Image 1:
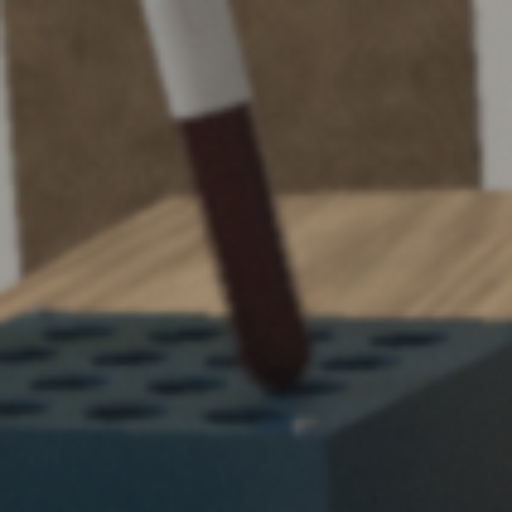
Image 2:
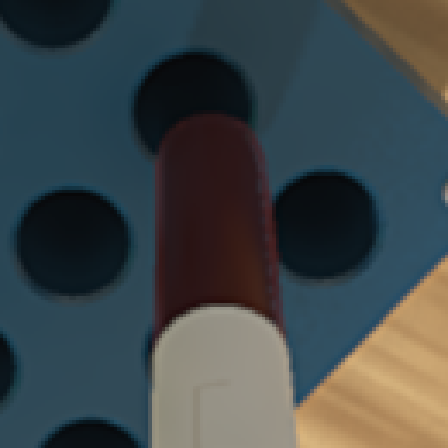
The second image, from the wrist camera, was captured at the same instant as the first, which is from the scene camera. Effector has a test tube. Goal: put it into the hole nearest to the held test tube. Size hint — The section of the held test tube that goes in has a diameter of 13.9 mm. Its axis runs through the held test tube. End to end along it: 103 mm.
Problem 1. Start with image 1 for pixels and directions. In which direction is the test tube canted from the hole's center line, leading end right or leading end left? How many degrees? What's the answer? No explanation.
right, 11 deg

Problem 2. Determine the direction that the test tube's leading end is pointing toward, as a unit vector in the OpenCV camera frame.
[0.23, 0.95, 0.19]

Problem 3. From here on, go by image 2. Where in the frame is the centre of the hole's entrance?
[192, 112]

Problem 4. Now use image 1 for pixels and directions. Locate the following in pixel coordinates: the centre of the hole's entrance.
[305, 387]

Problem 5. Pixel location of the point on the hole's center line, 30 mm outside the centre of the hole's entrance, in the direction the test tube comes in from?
[295, 218]

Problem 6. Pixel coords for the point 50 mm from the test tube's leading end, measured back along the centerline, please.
[214, 112]

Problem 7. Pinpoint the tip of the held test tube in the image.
[285, 390]

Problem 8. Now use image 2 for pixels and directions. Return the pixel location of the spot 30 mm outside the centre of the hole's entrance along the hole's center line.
[212, 180]

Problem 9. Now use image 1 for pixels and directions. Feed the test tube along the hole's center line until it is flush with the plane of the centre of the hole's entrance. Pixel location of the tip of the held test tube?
[286, 392]

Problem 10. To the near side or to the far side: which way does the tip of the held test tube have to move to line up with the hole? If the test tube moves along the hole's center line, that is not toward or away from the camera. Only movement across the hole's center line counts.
far side

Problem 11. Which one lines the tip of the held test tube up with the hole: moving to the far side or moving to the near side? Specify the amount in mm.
far side, 3.3 mm

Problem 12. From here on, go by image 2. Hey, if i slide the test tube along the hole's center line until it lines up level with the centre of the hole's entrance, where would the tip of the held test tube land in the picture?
[209, 145]

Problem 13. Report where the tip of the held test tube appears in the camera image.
[209, 145]
